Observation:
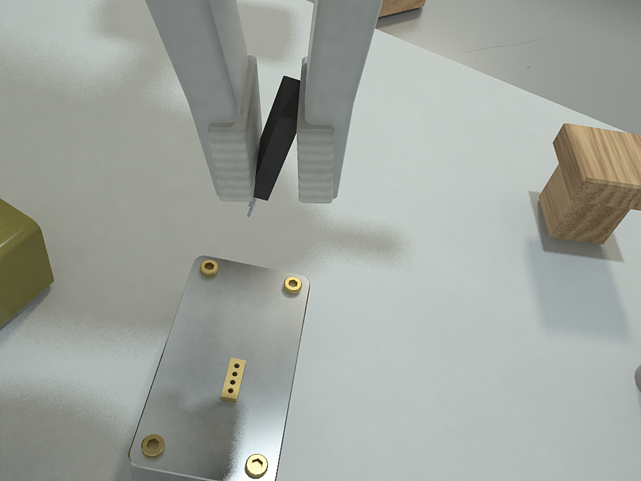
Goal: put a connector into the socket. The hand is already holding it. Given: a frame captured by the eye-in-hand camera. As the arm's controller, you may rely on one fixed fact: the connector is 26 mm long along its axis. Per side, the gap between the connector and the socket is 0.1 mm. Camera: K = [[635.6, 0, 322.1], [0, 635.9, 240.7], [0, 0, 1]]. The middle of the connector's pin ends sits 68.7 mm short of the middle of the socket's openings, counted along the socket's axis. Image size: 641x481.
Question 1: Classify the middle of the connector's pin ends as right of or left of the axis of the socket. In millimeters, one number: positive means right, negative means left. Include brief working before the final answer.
Leading end at (251, 200), socket at (233, 377)
Gap along the axis ≈ 68.7 mm
Pushed straight in, it lands at (231, 373)
Its miss has a component of 3.1 px left
Scale that way ≈ 3.69 px/mm
Offset = 3.1 / 3.69 = 0.8 mm
Answer: -0.8
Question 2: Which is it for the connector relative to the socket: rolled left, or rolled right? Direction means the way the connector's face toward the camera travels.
Right
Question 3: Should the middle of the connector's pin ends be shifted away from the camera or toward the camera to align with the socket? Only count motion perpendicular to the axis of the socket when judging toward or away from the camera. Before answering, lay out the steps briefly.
Leading end at (251, 200), socket at (233, 377)
Gap along the axis ≈ 68.7 mm
Pushed straight in, it lands at (231, 373)
Its miss has a component of 4.5 px away from the camera
Scale that way ≈ 3.31 px/mm
Offset = 4.5 / 3.31 = 1.4 mm
Answer: Toward
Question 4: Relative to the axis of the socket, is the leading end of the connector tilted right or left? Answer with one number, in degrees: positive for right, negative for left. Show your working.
Leading end at (251, 200)
20 mm back along its center line: (281, 124)
If it were straight, that would be at (261, 119)
The difference has a component of 20.9 px right
At about 5.94 px/mm, that's 20.9 / 5.94 = 3.5 mm
Its back end leans asin(3.5 / 20) = 10° that way, so its leading end points left
Answer: -10
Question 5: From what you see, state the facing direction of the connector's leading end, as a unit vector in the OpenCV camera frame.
[-0.34, 0.60, 0.73]
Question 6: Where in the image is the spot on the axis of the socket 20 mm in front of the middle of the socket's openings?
(238, 339)
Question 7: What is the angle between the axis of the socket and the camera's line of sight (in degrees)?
28°
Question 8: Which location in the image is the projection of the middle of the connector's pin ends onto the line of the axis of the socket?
(255, 206)
